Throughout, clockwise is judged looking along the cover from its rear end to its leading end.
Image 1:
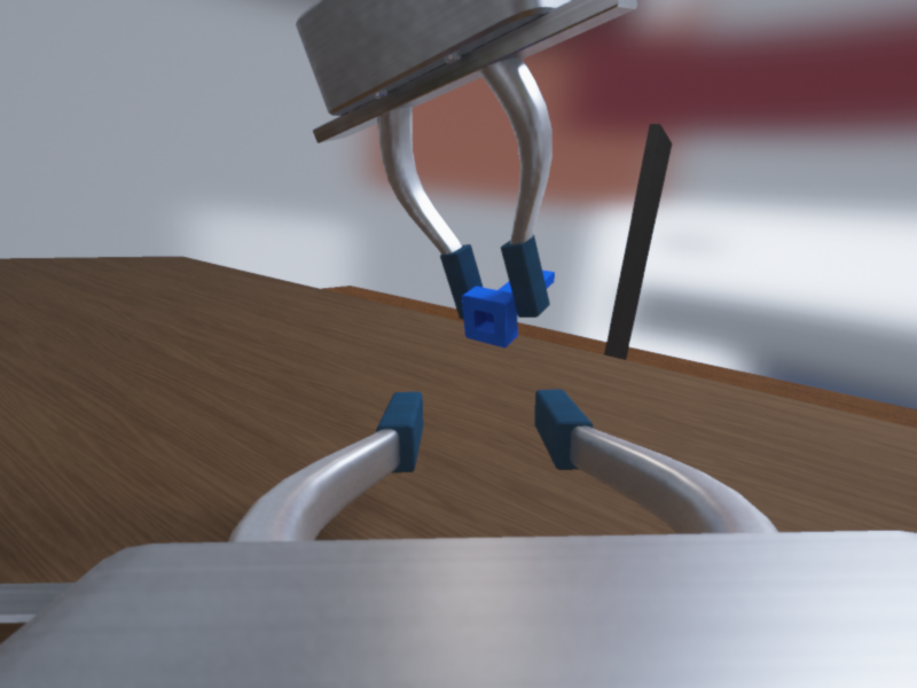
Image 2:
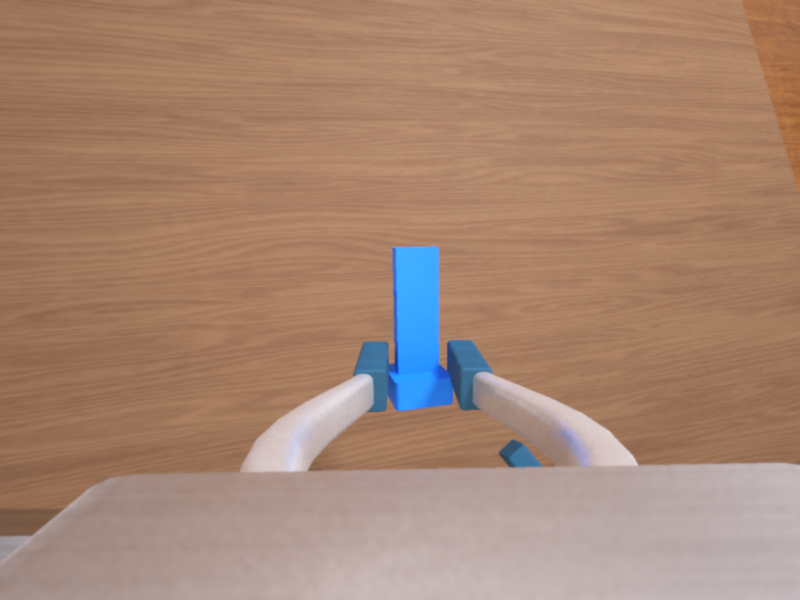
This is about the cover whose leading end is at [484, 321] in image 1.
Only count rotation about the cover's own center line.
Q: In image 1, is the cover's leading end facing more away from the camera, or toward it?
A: Toward
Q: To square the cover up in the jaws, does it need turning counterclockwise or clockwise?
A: Clockwise
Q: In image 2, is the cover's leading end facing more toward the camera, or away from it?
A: Away
